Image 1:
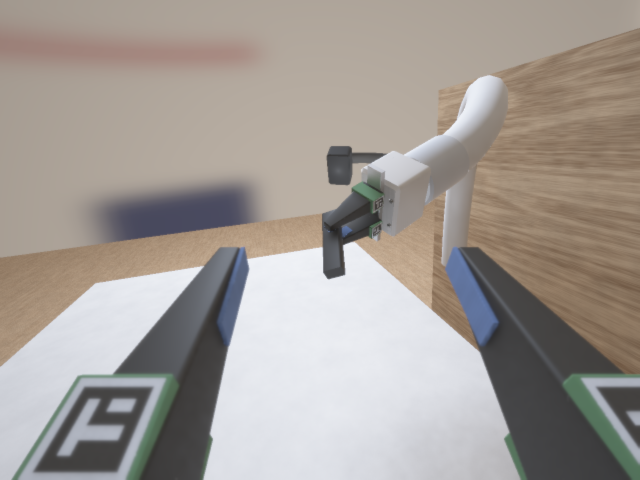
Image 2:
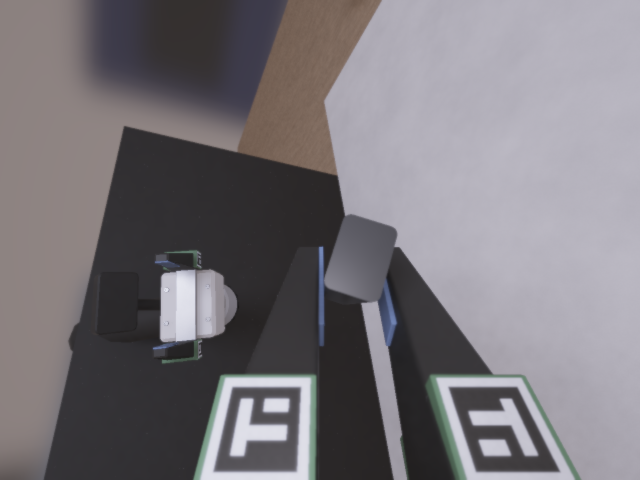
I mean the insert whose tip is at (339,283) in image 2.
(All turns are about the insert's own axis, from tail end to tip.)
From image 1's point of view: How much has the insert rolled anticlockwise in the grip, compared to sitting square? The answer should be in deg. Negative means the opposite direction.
18
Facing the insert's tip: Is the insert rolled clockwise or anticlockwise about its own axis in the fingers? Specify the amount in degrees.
18° anticlockwise
